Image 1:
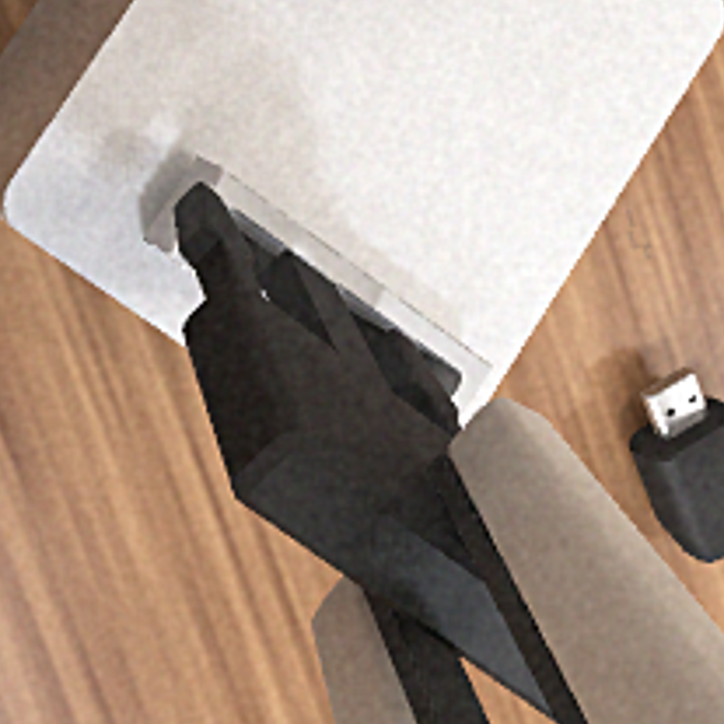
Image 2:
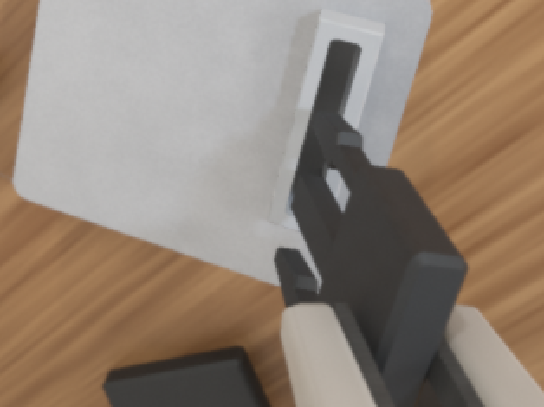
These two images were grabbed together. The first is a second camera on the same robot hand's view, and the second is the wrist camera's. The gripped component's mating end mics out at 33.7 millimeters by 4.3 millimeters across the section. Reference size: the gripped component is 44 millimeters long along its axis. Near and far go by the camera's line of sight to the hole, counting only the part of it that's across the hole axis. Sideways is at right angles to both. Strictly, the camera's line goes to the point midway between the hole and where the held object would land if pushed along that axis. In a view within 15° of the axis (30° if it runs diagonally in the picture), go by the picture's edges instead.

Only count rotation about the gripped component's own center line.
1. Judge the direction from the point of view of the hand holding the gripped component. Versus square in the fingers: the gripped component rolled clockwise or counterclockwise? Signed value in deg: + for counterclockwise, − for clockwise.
-10
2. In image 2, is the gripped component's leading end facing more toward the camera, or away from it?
away
